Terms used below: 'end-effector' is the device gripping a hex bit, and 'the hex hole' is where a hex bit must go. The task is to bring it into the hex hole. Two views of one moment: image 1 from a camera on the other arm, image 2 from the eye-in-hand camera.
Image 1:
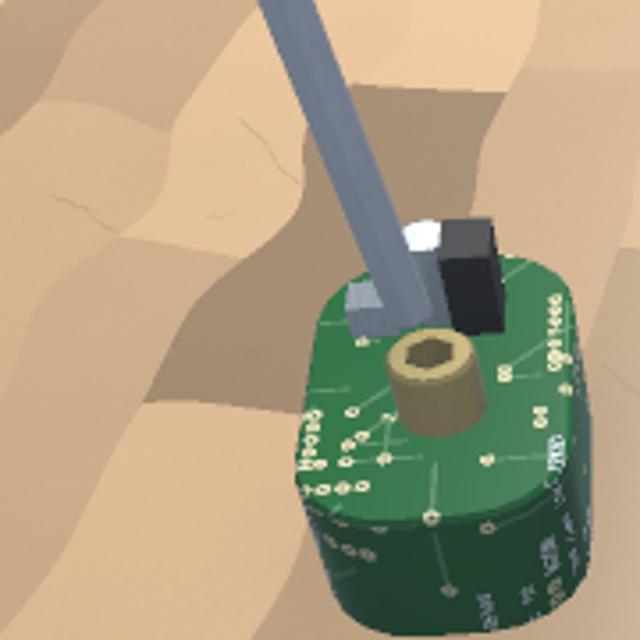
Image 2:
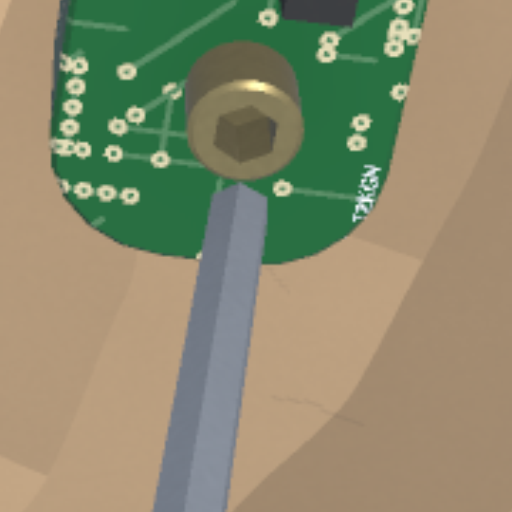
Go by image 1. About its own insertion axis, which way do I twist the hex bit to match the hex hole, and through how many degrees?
Clockwise, through 9.3 degrees.
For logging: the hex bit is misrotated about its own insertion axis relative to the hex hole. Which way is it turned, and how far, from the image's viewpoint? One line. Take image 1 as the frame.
counterclockwise 9.3 degrees
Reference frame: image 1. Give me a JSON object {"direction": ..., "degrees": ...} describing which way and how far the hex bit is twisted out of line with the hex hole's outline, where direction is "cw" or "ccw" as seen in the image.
{"direction": "ccw", "degrees": 9.3}
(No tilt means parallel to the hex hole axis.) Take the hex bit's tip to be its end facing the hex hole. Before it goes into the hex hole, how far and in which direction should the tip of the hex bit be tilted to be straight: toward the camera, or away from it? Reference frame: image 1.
4.3° away from the camera
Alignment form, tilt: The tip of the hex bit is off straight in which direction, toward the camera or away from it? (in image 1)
The tip is off straight by 4.3° toward the camera.
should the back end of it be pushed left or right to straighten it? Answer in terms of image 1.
right
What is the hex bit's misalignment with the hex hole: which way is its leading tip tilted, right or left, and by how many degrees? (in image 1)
Right, 7.2 degrees
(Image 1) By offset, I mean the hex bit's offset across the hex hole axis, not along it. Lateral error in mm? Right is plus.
-0.7 mm
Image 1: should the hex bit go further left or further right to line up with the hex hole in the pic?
further right
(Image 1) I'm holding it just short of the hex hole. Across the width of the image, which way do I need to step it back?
To the right.
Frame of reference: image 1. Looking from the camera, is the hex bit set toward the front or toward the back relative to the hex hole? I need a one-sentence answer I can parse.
It is set toward the front.
